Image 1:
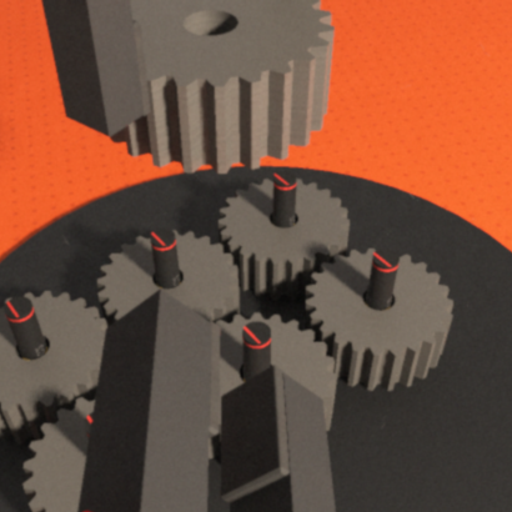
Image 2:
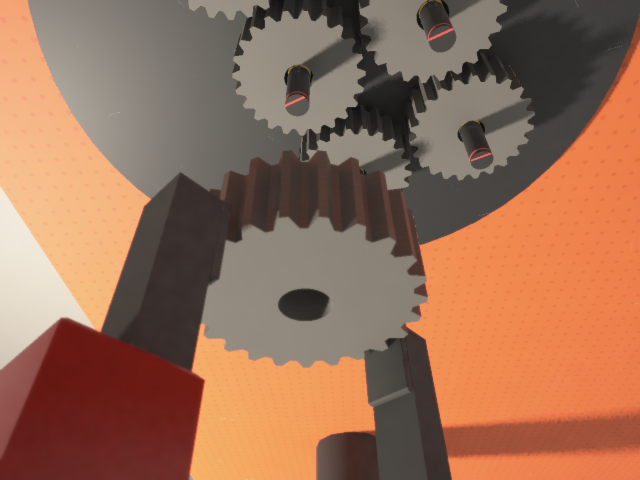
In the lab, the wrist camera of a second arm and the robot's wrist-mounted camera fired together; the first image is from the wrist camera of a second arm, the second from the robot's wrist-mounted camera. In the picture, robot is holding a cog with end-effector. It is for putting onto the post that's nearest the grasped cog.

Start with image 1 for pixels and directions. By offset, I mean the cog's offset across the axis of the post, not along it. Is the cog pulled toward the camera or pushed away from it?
pushed
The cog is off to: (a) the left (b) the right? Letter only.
a
